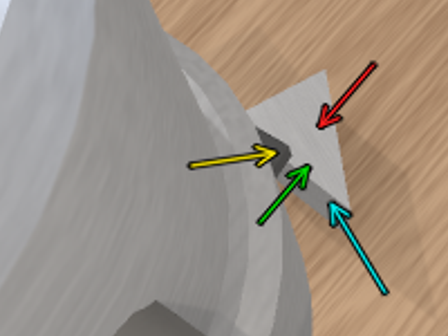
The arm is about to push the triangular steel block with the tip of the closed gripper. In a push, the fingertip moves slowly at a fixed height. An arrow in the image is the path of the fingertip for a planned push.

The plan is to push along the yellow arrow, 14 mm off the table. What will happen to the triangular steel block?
It slides, and turns clockwise by about 30° (seen from above).
